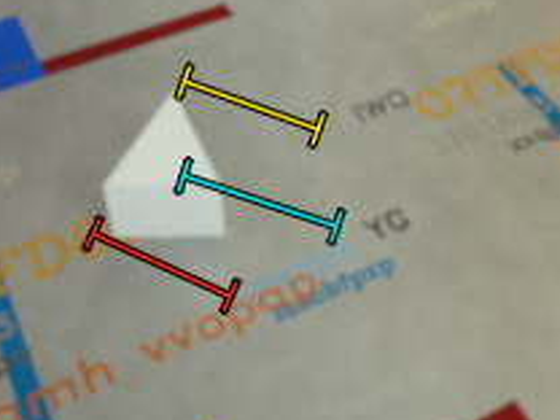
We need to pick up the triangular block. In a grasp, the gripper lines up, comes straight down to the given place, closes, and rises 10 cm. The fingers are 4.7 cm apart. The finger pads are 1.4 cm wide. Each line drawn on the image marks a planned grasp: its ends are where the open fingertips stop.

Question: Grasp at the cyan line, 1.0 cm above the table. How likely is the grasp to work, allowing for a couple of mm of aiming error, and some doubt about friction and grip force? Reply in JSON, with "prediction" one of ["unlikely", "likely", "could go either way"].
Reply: {"prediction": "unlikely"}
